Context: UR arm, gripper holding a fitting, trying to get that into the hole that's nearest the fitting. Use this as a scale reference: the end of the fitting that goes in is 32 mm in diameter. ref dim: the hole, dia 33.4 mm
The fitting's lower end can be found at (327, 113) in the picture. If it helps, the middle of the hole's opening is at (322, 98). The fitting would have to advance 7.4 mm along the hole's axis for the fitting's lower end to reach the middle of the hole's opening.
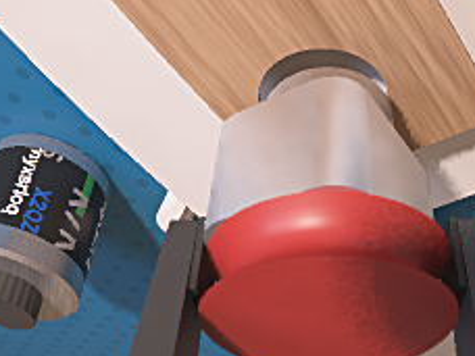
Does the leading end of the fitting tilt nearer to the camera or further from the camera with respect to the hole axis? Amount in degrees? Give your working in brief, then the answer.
If it were straight, the fitting would be seen about 45° from end-on
It's seen about 44° from end-on
Its rear end leans 45 - 44 = 1° nearer to the camera, so its leading end points further from the camera
Answer: Further, 1°
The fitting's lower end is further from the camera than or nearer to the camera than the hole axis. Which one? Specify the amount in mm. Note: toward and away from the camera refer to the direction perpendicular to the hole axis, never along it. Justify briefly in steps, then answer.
Leading end at (327, 113), hole at (322, 98)
Gap along the axis ≈ 7.4 mm
Pushed straight in, it lands at (327, 93)
Its miss has a component of 5.1 px nearer to the camera
Scale that way ≈ 2.81 px/mm
Offset = 5.1 / 2.81 = 1.8 mm
Answer: Nearer, 1.8 mm
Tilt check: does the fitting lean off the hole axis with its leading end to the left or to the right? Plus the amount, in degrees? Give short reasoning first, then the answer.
Leading end at (327, 113)
50 mm back along its center line: (328, 288)
If it were straight, that would be at (324, 291)
The difference has a component of 3.3 px to the right
At about 5.14 px/mm, that's 3.3 / 5.14 = 0.6 mm
Its rear end leans asin(0.6 / 50) = 1° that way, so its leading end points to the left
Answer: Left, 1°
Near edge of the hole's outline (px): (322, 48)
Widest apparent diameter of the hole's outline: 129 px
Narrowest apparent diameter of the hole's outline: 92 px
